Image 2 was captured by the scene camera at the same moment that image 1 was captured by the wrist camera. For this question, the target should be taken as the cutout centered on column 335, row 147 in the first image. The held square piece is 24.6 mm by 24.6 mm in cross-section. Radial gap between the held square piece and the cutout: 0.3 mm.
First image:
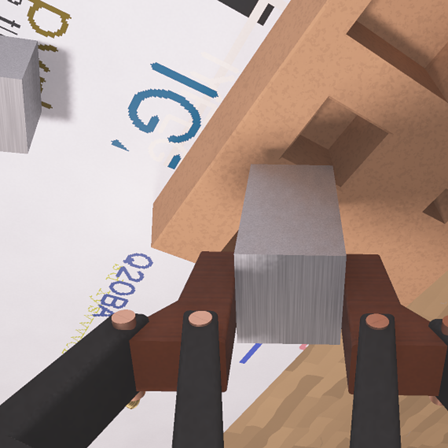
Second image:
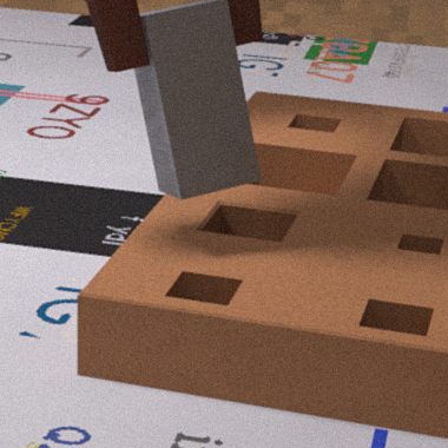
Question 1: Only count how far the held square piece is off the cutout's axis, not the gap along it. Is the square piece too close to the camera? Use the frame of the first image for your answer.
No.

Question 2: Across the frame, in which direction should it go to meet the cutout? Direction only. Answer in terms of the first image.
right

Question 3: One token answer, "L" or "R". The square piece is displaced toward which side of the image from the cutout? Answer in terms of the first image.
L

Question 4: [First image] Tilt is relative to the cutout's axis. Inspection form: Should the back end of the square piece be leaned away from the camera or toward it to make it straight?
The back end should be leaned 16.5° away from the camera.

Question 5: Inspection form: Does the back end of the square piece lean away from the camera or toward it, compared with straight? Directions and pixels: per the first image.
The back end leans 16.5° toward the camera.

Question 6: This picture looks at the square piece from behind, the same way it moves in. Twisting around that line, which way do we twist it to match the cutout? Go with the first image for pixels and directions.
Clockwise.

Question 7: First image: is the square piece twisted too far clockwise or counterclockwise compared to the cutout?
counterclockwise

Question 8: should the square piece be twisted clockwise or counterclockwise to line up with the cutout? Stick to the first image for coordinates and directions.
clockwise

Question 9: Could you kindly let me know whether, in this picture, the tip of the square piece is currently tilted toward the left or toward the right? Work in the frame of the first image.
The tip is tilted toward the right.

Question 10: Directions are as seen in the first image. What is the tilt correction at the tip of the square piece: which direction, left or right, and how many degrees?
Left, 4.7°

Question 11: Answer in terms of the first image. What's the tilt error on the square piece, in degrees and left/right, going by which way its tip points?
4.7° right
